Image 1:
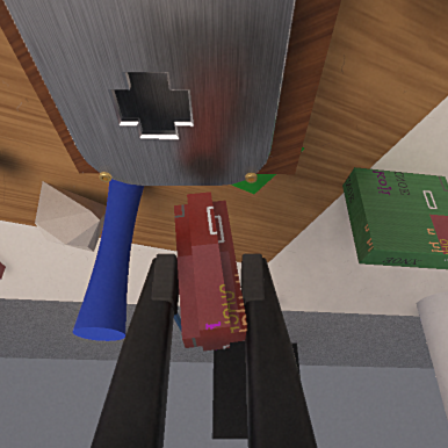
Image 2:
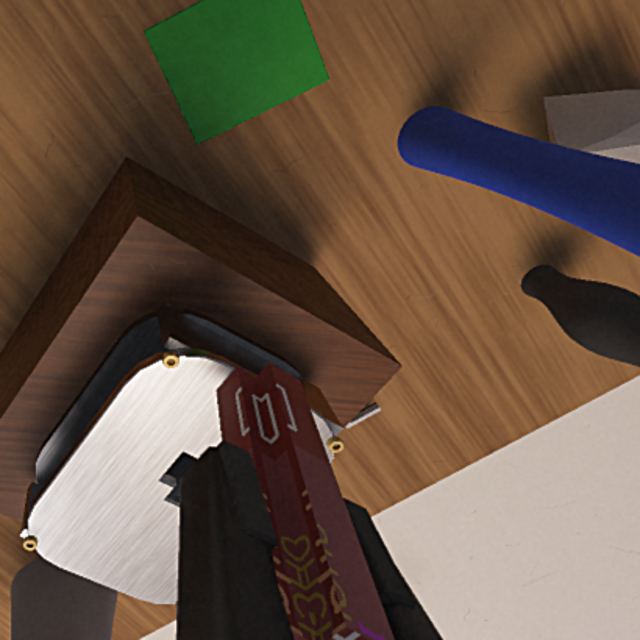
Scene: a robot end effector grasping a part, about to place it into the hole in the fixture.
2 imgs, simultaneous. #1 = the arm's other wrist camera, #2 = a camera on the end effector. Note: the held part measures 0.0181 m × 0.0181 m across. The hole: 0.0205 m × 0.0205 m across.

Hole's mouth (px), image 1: x=152, y=108
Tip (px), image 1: x=200, y=210
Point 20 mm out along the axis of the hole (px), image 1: x=144, y=161
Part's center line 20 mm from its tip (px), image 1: x=206, y=257
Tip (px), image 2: x=259, y=398
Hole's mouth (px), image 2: x=204, y=482
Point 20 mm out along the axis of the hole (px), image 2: x=222, y=564
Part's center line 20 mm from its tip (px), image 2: x=279, y=480
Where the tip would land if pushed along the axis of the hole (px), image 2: x=247, y=368
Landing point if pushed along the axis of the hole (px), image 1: x=201, y=189
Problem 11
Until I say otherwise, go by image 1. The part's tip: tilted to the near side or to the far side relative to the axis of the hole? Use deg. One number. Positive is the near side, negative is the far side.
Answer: -5
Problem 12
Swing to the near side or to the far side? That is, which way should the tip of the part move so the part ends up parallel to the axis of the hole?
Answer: Near side
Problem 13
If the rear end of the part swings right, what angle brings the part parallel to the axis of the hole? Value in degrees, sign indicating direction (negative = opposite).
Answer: -7
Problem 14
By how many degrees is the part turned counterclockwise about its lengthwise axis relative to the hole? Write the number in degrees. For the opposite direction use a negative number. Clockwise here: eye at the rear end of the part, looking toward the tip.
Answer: 0
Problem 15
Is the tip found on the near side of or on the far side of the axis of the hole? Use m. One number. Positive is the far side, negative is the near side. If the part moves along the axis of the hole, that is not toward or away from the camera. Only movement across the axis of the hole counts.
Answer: 0.0329
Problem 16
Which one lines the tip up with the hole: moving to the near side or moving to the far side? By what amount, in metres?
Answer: 0.0329 m to the near side
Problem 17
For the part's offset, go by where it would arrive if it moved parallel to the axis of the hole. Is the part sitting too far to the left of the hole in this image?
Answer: No
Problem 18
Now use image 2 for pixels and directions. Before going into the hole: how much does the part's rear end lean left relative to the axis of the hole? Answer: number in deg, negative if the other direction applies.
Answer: 8
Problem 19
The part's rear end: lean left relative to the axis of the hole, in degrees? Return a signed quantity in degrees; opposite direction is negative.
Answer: 8
